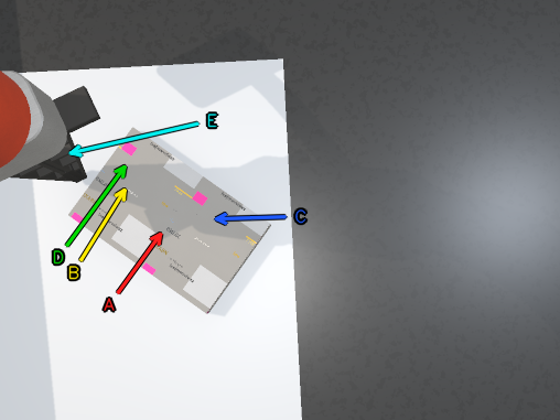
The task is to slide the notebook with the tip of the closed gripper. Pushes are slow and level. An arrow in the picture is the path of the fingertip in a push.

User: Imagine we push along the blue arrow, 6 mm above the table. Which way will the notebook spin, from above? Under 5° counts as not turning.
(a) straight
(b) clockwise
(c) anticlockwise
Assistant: b
